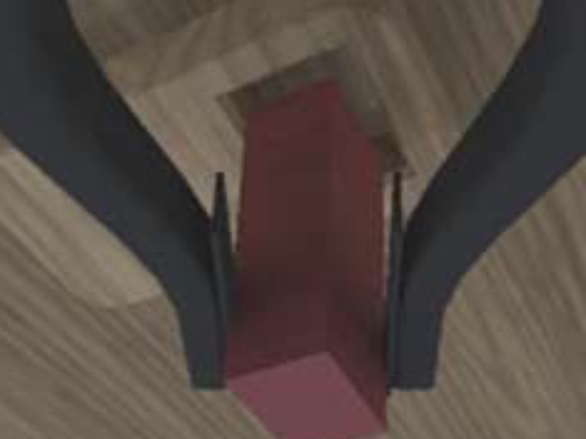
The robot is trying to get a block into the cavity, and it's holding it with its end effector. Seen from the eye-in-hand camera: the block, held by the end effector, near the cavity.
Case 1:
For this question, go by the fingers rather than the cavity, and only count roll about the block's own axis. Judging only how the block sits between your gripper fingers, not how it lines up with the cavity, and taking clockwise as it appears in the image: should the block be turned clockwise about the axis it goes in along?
Yes
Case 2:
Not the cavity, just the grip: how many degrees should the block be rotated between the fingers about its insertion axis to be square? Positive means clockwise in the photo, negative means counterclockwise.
25°
